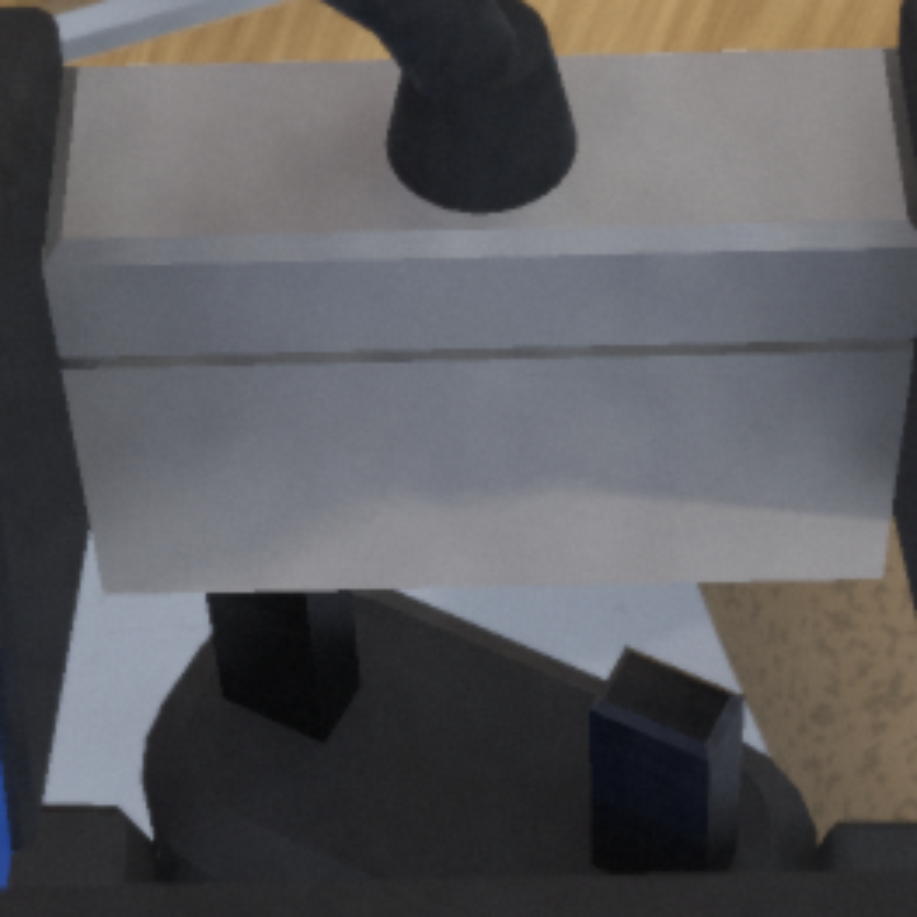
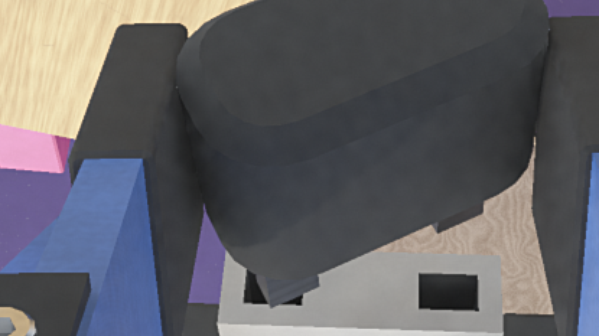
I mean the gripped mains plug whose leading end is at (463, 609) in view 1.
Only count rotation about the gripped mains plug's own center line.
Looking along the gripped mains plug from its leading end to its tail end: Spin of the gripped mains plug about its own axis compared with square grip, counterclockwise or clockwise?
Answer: clockwise
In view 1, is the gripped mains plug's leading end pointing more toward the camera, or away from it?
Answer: toward
